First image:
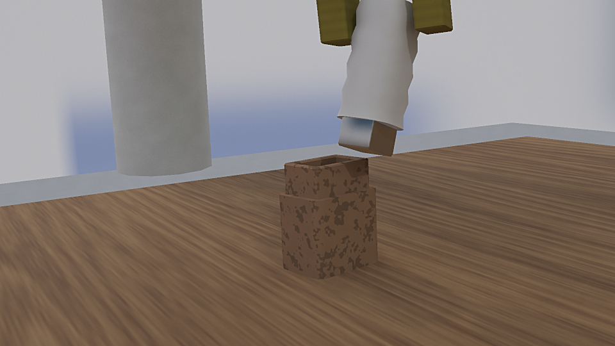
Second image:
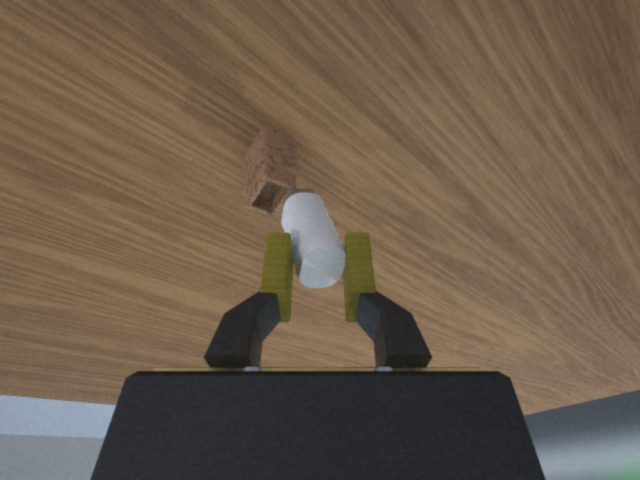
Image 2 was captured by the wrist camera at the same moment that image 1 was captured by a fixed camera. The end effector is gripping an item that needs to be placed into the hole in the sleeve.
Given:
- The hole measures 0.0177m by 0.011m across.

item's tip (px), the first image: (365, 151)
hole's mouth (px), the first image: (326, 160)
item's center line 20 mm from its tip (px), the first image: (377, 86)
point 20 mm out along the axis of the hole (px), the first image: (323, 96)
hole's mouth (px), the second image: (270, 198)
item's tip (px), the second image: (298, 204)
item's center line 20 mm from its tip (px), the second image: (308, 229)
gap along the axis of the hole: 3.3 mm
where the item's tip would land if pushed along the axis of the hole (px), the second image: (298, 199)
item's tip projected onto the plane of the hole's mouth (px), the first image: (365, 161)
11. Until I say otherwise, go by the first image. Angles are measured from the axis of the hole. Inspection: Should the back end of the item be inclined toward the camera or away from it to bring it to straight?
The back end should be inclined 12° toward the camera.
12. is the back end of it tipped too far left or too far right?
right
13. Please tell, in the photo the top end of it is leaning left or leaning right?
right
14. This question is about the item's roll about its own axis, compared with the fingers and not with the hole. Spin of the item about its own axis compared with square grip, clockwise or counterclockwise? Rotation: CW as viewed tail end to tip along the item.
clockwise
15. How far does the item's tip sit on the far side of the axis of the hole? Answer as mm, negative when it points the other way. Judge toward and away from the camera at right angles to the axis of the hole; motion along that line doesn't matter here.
-5.0
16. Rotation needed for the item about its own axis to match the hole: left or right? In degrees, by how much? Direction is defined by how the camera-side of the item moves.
18° left
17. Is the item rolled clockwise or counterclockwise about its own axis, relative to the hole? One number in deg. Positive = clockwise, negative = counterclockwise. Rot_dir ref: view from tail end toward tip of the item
-18
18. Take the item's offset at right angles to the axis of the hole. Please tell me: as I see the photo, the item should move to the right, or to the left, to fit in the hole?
To the left
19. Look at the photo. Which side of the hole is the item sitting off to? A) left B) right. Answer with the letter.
B
